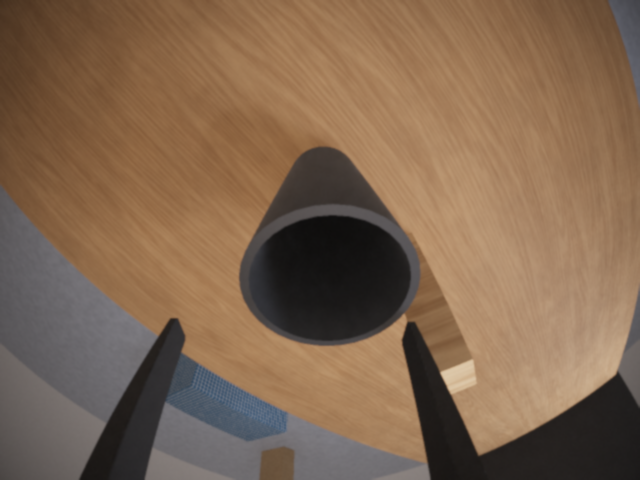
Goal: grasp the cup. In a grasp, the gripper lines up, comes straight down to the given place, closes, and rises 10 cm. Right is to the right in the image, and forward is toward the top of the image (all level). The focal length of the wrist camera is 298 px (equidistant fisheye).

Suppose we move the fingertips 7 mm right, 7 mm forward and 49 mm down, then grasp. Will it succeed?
Yes

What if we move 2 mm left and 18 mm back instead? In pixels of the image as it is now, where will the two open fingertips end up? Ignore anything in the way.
(189, 353) and (391, 357)

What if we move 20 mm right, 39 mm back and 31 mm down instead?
(251, 334) and (412, 332)

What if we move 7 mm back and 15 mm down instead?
(196, 313) and (394, 316)

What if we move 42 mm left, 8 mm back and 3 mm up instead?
(111, 334) and (300, 351)

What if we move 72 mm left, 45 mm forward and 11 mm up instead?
(14, 250) and (187, 255)

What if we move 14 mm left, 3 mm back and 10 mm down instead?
(164, 313) and (366, 319)

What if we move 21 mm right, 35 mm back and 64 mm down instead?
(261, 291) and (403, 291)

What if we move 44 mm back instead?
(208, 382) and (387, 386)
